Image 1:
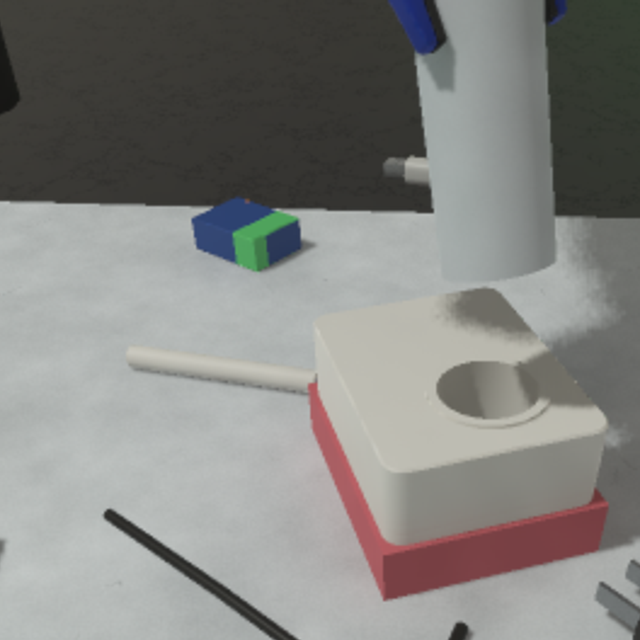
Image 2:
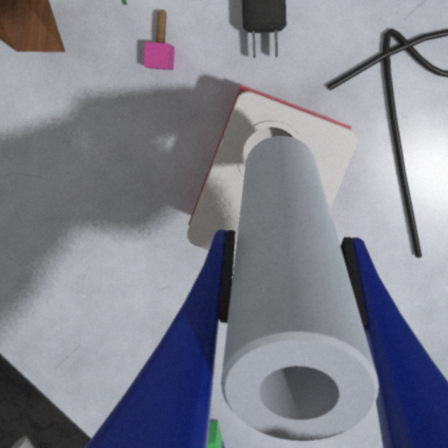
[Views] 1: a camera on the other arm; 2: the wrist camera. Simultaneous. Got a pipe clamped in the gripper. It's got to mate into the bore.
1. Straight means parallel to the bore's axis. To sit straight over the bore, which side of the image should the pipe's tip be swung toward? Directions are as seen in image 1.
Left

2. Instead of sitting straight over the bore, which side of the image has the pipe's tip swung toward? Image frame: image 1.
Right

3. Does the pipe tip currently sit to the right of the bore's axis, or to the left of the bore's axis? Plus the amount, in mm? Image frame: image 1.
0.3 mm left

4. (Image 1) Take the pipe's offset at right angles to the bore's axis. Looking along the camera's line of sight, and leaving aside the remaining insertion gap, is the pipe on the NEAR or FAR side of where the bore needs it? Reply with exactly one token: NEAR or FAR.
NEAR

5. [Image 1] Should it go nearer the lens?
No

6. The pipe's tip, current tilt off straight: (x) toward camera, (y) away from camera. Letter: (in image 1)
x

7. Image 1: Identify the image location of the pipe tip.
(498, 266)

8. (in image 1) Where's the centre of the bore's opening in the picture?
(487, 388)

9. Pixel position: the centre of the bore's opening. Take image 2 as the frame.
(271, 155)

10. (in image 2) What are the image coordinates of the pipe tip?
(280, 168)

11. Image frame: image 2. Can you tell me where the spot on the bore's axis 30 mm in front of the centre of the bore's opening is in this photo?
(275, 168)

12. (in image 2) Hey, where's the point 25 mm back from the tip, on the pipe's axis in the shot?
(283, 204)

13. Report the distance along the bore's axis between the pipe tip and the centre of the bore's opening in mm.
36.1 mm

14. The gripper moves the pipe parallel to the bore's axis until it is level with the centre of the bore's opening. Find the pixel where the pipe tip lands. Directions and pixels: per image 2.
(275, 153)

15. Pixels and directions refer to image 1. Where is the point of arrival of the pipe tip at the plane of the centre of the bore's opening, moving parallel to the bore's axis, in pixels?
(486, 392)
